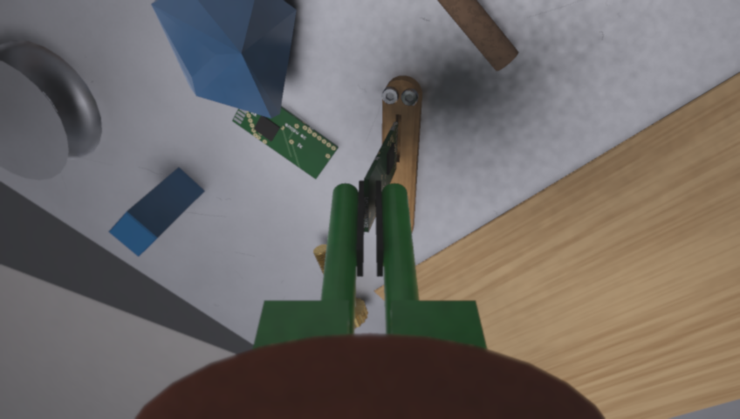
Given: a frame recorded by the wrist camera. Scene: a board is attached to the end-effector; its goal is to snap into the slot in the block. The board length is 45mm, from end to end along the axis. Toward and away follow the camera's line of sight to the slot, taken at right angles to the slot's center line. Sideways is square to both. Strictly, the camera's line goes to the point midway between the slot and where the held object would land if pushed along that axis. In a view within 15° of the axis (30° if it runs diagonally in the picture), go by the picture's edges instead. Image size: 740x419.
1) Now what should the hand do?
It's lined up and straight, so slide it straight in.
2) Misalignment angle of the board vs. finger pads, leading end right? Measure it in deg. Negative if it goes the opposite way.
14
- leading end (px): (395, 145)
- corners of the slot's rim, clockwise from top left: (395, 114), (401, 114), (399, 162), (394, 161)
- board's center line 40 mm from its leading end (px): (369, 199)
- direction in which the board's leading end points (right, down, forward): [0.25, -0.54, 0.81]
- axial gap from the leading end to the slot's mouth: 6.1 mm
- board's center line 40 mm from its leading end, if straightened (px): (370, 199)
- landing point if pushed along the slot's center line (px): (398, 139)
